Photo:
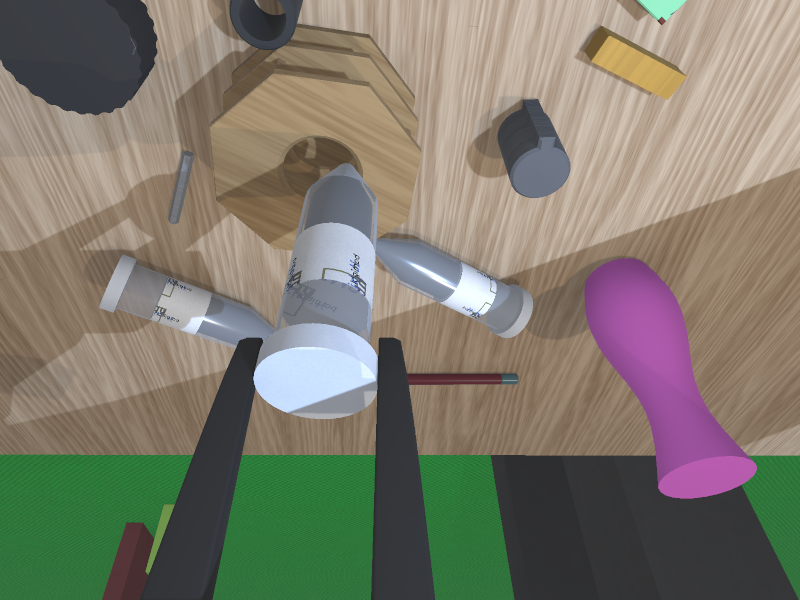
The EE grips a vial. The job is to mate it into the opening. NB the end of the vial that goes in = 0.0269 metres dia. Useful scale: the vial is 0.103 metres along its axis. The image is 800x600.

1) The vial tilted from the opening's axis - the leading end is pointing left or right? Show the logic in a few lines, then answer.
Leading end at (346, 170)
50 mm back along its center line: (334, 253)
If it were straight, that would be at (341, 253)
The difference has a component of 6.5 px left
At about 3.04 px/mm, that's 6.5 / 3.04 = 2.1 mm
Its tail end leans asin(2.1 / 50) = 2° that way, so its leading end points right
Answer: Right
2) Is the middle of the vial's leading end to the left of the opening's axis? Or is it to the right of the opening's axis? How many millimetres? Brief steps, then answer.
Leading end at (346, 170), opening at (320, 174)
Gap along the axis ≈ 2.0 mm
Pushed straight in, it lands at (346, 167)
Its miss has a component of 25.5 px right
Scale that way ≈ 2.52 px/mm
Offset = 25.5 / 2.52 = 10.1 mm
Answer: 10.1 mm right
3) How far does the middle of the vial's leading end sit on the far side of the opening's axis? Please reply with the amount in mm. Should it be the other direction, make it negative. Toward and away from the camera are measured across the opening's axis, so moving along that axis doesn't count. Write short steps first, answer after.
Leading end at (346, 170), opening at (320, 174)
Gap along the axis ≈ 2.0 mm
Pushed straight in, it lands at (346, 167)
Its miss has a component of 9.6 px to the near side
Scale that way ≈ 2.15 px/mm
Offset = 9.6 / 2.15 = 4.5 mm
Answer: -4.5
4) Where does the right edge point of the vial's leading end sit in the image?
(355, 171)
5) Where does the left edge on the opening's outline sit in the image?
(282, 169)
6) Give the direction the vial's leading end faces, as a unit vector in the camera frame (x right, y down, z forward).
[0.01, -0.71, 0.70]
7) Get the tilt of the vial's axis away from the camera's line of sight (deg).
33
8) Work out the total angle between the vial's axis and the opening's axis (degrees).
2
